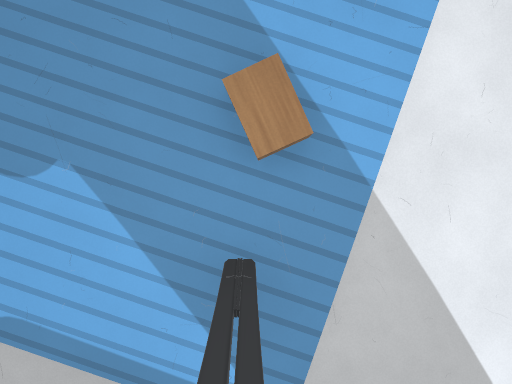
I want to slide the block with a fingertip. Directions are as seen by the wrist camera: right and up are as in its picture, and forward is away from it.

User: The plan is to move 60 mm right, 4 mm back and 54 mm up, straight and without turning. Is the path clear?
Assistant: Yes.

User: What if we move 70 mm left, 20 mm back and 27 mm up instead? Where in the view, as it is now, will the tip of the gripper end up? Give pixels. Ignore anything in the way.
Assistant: [47, 202]

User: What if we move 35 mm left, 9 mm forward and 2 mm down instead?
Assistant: [165, 263]

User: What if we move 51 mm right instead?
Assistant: [357, 262]

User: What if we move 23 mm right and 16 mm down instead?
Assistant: [293, 298]
